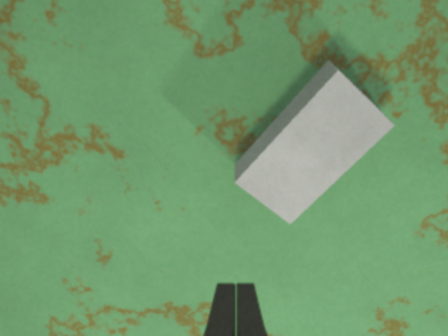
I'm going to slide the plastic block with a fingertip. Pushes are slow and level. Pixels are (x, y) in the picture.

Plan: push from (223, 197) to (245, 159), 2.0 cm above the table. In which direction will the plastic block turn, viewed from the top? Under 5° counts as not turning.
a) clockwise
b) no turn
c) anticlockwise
a

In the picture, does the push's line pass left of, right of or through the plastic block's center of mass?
Left of it
